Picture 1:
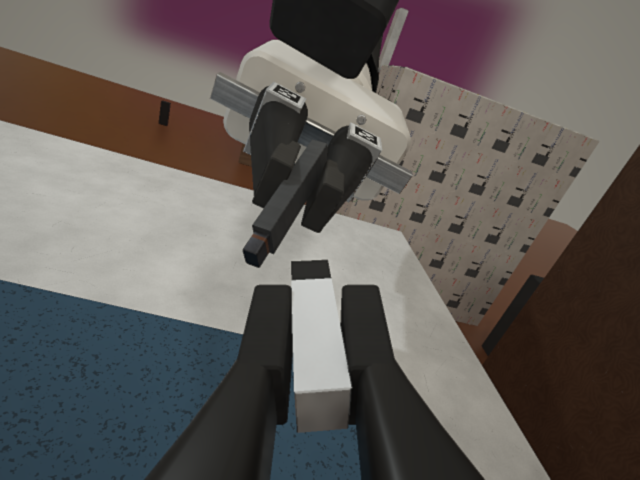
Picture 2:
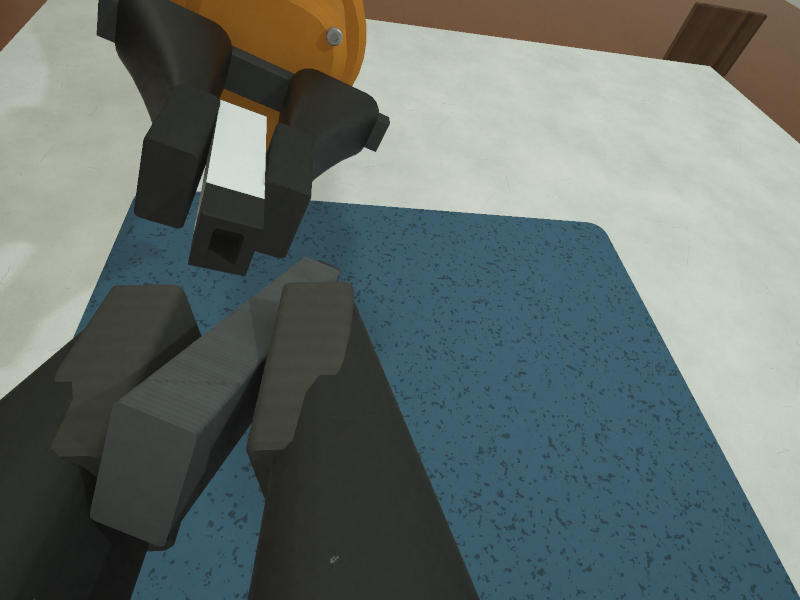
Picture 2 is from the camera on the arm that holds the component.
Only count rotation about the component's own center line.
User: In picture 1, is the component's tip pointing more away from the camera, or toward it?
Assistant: toward
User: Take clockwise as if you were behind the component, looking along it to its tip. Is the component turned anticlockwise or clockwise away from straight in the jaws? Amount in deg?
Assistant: clockwise, 23°
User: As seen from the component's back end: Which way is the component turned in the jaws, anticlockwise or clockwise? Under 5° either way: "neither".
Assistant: clockwise
